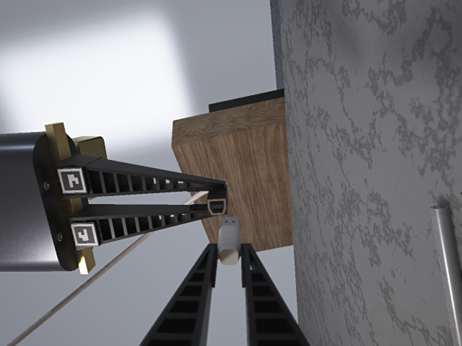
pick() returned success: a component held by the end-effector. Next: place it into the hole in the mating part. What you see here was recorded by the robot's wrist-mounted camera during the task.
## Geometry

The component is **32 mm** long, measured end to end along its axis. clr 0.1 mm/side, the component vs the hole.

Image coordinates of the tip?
(230, 223)
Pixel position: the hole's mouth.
(217, 207)
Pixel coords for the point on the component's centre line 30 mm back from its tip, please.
(229, 254)
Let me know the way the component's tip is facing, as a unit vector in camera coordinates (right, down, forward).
[0.01, -0.29, 0.96]
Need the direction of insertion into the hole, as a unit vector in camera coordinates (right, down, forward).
[0.02, -0.29, 0.96]
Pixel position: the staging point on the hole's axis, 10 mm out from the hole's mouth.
(215, 214)
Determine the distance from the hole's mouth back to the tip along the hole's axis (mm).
17.4 mm
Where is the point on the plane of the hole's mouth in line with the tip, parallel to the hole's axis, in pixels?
(230, 209)
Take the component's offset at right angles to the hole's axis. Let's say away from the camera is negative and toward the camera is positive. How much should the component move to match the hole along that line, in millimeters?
+0.9 mm
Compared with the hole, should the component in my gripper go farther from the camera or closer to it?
It should go closer to the camera.
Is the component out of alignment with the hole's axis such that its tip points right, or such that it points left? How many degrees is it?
0 degrees
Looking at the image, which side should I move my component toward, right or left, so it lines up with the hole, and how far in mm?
Left, 8.0 mm
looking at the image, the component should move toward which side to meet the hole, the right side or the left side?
the left side
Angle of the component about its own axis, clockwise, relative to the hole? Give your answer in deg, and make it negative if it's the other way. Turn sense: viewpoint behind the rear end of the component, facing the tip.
3
